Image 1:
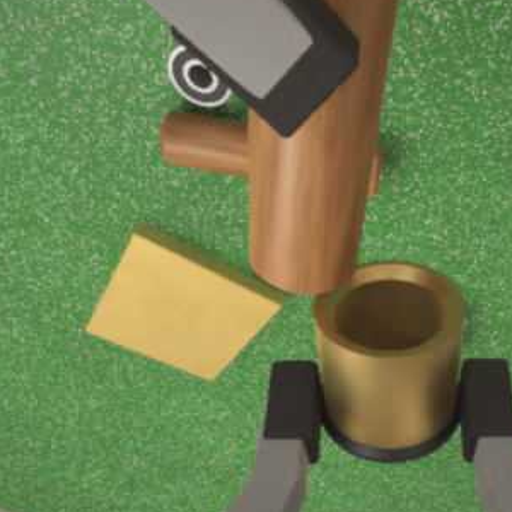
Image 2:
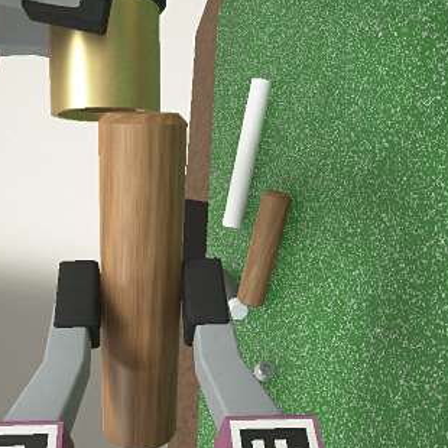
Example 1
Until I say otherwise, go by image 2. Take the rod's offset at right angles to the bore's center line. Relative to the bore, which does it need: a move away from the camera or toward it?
away

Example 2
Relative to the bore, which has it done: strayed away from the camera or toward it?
toward

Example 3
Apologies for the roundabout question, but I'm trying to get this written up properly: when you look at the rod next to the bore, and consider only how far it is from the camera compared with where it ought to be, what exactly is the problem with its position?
It's too close to the camera

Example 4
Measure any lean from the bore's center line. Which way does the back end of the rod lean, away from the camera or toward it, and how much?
Away from the camera, 10 degrees.

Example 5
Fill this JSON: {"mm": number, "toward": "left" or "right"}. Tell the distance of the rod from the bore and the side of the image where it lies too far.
{"mm": 8.5, "toward": "right"}

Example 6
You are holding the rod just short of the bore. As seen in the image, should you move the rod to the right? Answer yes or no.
No
